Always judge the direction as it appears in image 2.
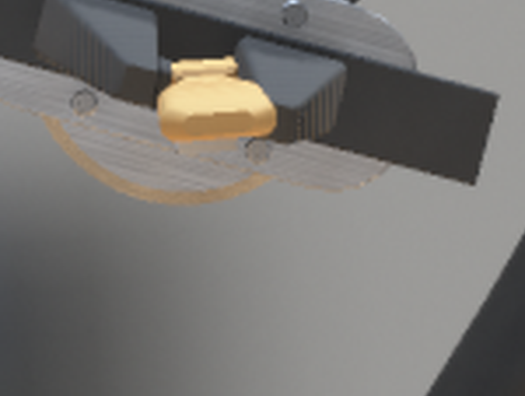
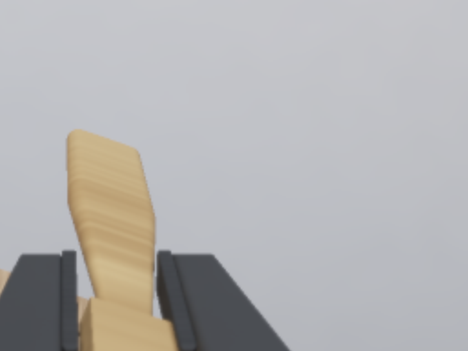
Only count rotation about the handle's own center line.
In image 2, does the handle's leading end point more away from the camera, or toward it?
away
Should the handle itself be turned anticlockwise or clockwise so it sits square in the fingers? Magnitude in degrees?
anticlockwise, 20 degrees
